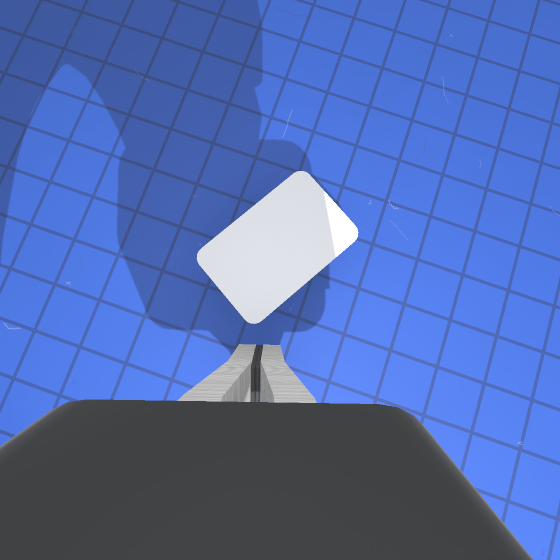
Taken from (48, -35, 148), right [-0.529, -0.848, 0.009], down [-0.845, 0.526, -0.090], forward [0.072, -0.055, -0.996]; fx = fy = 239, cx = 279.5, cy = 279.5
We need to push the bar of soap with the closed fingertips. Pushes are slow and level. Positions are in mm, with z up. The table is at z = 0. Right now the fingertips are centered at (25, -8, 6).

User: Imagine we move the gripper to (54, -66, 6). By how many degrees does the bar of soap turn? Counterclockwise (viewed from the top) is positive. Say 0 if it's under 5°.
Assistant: 21

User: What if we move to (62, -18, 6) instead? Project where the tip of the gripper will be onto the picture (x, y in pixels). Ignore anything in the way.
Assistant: (242, 296)
